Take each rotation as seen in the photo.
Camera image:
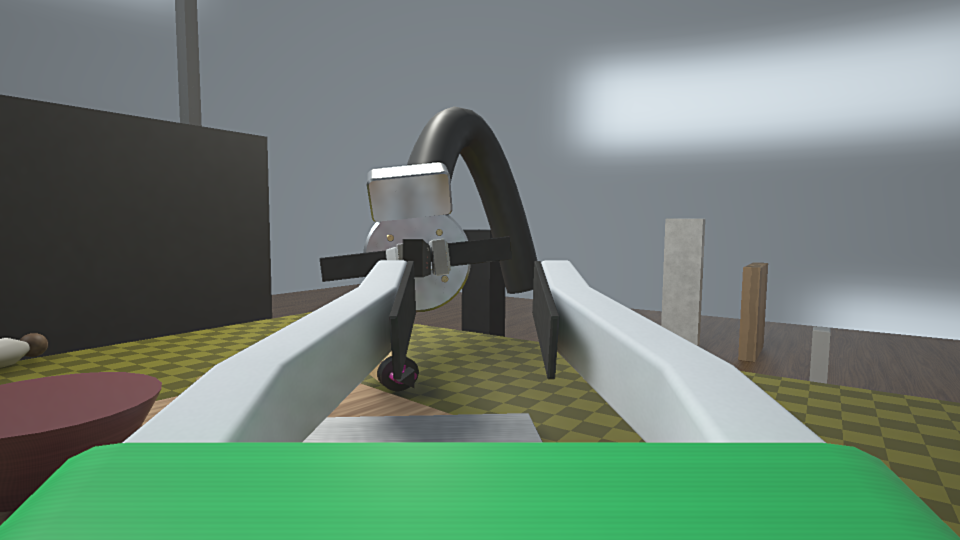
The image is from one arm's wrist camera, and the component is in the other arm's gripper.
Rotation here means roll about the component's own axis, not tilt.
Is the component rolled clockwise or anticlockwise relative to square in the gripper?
Clockwise
